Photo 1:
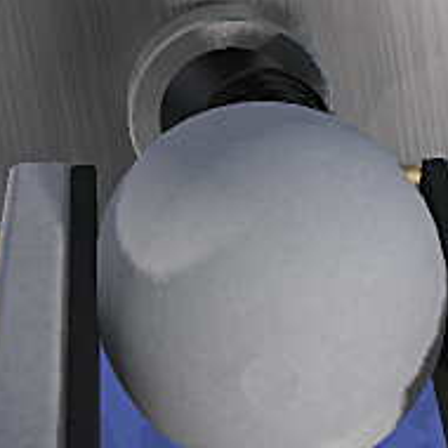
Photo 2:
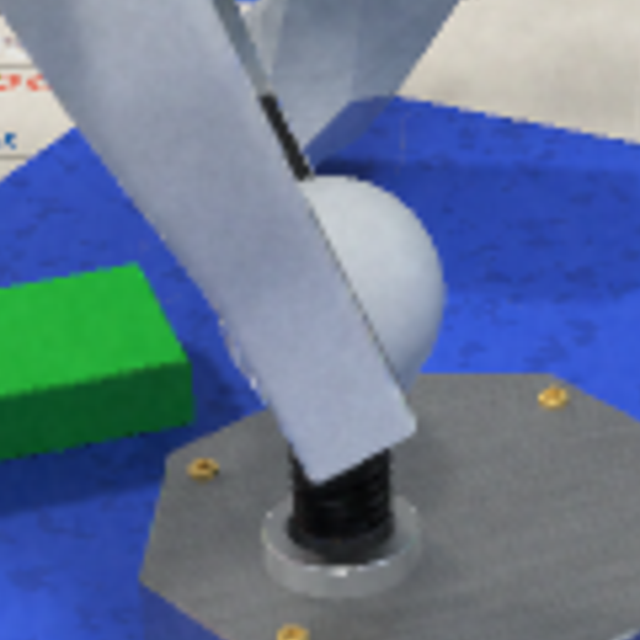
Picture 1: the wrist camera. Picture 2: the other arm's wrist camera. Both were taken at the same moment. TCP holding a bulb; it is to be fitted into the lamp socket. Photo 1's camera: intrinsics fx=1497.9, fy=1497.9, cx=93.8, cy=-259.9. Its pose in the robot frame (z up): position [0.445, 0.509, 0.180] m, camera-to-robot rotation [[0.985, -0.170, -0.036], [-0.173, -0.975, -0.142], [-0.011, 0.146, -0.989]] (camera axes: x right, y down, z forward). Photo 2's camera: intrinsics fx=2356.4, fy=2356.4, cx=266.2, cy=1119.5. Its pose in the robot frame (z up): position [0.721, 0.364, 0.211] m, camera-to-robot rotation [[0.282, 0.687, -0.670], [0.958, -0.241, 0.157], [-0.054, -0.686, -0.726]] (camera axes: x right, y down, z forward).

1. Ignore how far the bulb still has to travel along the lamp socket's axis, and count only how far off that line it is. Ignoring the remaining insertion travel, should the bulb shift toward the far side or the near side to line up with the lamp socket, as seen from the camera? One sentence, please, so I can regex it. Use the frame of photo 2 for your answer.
It should shift toward the far side.

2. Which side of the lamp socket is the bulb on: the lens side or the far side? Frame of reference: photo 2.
the lens side

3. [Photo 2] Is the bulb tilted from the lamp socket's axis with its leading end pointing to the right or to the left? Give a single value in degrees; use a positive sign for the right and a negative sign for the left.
1

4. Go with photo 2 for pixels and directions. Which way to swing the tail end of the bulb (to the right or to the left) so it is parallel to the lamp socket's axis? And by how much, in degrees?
1° right

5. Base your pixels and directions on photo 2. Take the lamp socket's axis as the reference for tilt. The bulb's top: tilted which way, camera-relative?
Away from the camera.

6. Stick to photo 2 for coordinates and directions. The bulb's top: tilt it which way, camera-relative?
Toward the camera.
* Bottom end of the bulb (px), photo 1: (266, 127)
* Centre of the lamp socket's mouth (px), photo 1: (232, 117)
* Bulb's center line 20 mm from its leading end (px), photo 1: (267, 217)
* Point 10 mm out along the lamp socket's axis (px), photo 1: (240, 157)
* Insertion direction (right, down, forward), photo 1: [0.01, -0.15, 0.99]
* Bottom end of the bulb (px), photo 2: (344, 521)
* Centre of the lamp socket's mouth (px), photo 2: (341, 524)
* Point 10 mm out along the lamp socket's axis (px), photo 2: (338, 461)
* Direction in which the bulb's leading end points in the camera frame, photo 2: [0.08, 0.75, 0.66]
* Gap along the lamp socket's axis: 3 mm
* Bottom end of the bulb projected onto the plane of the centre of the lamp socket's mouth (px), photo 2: (344, 537)
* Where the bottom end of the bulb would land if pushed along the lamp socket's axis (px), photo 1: (263, 117)
